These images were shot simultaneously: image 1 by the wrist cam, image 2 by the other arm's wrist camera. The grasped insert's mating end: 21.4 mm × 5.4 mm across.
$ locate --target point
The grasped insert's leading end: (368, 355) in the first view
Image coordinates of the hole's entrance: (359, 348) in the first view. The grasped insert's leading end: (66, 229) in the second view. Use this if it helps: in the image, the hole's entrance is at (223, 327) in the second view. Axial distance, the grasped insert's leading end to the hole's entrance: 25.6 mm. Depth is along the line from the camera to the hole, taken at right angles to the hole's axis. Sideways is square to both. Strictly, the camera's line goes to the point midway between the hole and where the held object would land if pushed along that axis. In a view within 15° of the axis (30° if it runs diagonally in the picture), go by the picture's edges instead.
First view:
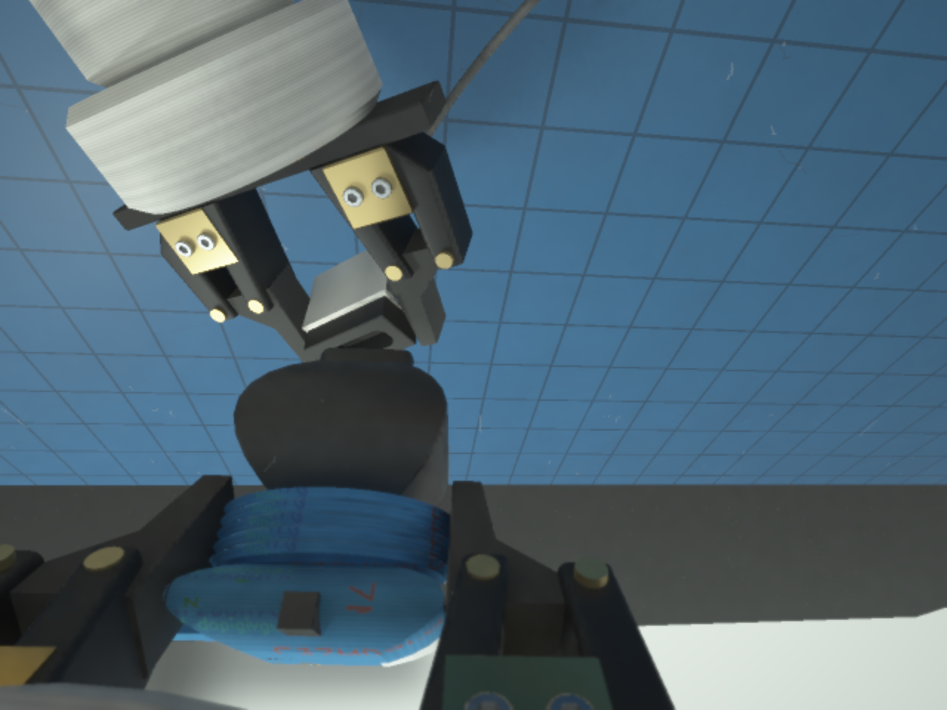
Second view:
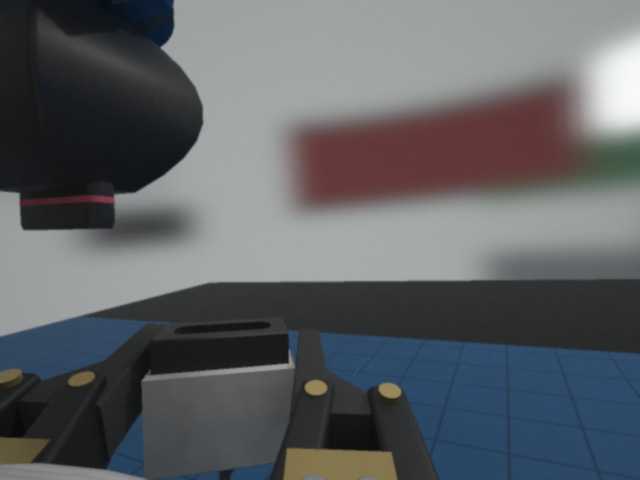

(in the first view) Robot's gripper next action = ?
Roll the grasped insert 34 deg counterclockwise, as seen from its tail end. Shift the grasped insert 3 mm left and 34 mm away from the camera. Then push it straight in.
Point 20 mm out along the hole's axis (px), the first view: (349, 403)
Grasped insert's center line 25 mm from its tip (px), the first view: (353, 453)
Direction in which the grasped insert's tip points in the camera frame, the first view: [0.01, -0.82, 0.57]
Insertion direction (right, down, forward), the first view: [0.01, -0.82, 0.57]
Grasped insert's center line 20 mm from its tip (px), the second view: (62, 121)
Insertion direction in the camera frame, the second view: [0.01, 1.00, 0.04]
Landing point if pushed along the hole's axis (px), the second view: (71, 364)
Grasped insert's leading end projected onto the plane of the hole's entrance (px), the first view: (380, 275)
